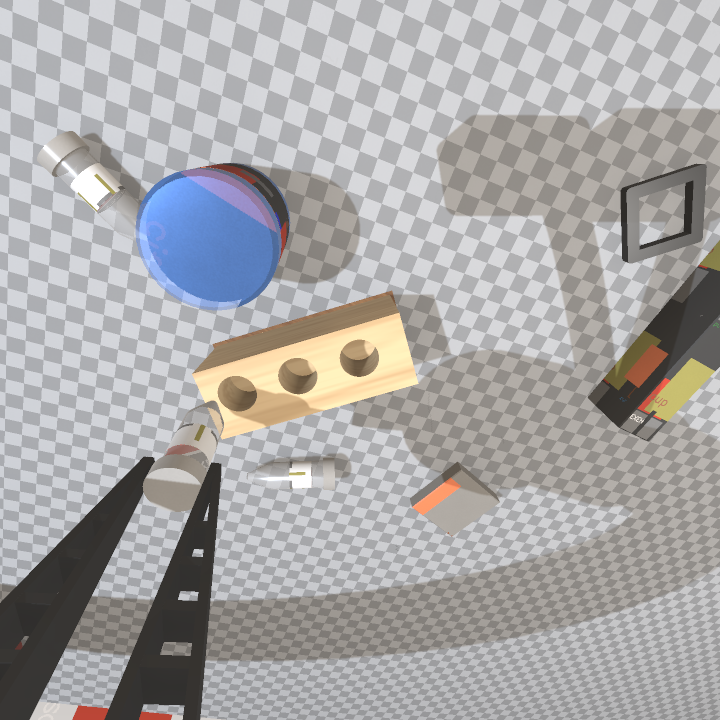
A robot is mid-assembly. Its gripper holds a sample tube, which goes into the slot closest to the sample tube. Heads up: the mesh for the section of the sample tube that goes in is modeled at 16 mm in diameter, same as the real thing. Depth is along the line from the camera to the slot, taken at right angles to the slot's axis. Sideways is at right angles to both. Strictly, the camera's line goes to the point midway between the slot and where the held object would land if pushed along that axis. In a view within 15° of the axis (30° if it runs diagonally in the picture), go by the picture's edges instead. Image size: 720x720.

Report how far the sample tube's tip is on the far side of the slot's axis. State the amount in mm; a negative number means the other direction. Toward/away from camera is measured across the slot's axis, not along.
5.5
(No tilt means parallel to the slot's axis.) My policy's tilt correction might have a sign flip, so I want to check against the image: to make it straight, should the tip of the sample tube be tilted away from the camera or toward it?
The tip should be tilted away from the camera.
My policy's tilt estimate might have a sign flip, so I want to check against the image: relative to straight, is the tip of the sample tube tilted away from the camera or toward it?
The tip is tilted toward the camera.
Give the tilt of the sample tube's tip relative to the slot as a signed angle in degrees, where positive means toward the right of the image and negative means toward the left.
-5°
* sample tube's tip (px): (212, 404)
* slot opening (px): (237, 393)
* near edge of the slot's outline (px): (246, 378)
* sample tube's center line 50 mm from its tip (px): (175, 484)
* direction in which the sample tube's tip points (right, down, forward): [-0.05, -0.45, 0.89]
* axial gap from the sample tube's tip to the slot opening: 8.8 mm
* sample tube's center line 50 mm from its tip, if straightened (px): (170, 469)
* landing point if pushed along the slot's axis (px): (218, 395)
